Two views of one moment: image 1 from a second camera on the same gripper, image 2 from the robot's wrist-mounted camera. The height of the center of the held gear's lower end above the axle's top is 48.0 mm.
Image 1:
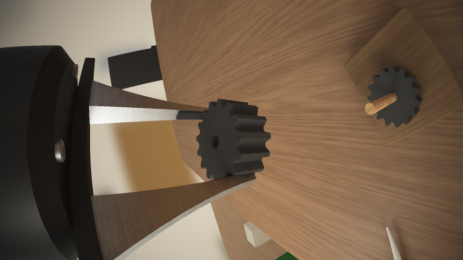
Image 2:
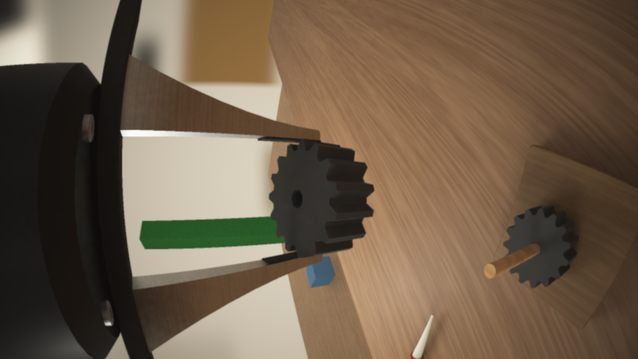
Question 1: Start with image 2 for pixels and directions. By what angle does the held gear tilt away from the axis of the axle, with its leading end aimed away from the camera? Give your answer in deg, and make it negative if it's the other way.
19
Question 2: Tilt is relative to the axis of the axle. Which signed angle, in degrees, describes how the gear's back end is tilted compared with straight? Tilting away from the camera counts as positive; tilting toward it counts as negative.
-19°
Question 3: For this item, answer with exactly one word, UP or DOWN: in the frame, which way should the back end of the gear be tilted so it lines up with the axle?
UP
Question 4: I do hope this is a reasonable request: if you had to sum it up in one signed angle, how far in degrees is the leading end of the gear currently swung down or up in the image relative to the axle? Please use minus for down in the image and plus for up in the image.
+2°
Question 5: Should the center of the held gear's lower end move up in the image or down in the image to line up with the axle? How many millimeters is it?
36.7 mm down
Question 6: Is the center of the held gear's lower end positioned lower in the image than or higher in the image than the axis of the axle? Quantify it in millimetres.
36.7 mm higher
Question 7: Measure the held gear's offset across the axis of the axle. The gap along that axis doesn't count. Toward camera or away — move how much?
24.7 mm toward the camera.
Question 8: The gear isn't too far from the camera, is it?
Yes, it is.
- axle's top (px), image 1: (369, 108)
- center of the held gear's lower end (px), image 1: (242, 141)
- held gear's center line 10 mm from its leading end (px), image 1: (225, 141)
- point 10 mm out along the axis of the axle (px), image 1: (361, 113)
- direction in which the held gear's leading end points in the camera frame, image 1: [0.81, 0.02, 0.58]
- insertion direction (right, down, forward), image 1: [0.88, -0.26, 0.40]
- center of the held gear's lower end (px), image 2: (333, 198)
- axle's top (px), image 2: (489, 271)
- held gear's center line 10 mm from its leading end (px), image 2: (311, 198)
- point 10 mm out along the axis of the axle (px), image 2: (473, 278)
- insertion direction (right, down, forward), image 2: [0.94, -0.03, 0.33]
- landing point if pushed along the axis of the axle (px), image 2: (432, 191)
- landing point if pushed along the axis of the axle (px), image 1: (307, 119)
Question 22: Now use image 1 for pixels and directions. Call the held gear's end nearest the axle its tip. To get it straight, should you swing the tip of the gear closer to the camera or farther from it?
closer
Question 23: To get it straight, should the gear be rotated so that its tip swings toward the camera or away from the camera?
Toward the camera
